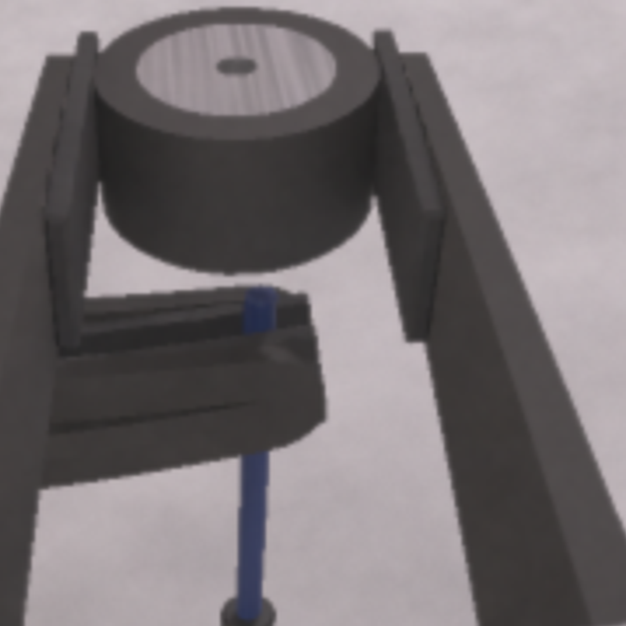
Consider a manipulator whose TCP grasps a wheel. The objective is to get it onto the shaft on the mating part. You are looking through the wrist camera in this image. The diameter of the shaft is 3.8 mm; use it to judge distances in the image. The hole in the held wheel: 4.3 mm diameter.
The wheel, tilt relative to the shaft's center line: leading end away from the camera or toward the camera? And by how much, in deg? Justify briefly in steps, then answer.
Leading end at [237, 198]
10 mm back along its center line: [236, 120]
If it were straight, that would be at [238, 121]
The difference has a component of 1.2 px away from the camera
At about 4.94 px/mm, that's 1.2 / 4.94 = 0.2 mm
Its tail end leans asin(0.2 / 10) = 1° that way, so its leading end points toward the camera
Final answer: 1 degree toward
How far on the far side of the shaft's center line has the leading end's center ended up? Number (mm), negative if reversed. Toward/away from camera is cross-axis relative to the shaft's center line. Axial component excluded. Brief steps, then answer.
Leading end at [237, 198], shaft at [260, 291]
Gap along the axis ≈ 13.2 mm
Pushed straight on, it lands at [236, 290]
Its miss has a component of 1.1 px away from the camera
Scale that way ≈ 5.46 px/mm
Offset = 1.1 / 5.46 = 0.2 mm
Final answer: 0.2
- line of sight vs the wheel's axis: 56 degrees
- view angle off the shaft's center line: 50 degrees
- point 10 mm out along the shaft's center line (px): [262, 223]
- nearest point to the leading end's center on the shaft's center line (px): [263, 199]
